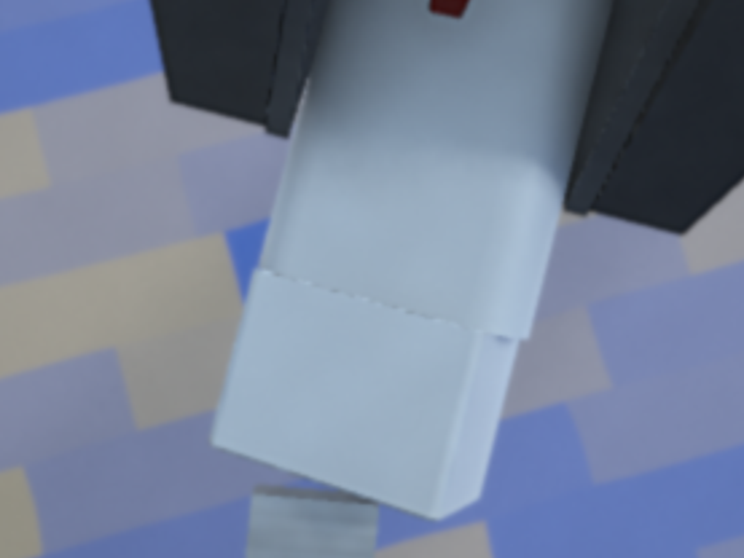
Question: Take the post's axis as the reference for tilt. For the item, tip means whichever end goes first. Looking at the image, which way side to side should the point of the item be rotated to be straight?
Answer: Right
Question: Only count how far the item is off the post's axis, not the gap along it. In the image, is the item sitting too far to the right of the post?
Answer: Yes
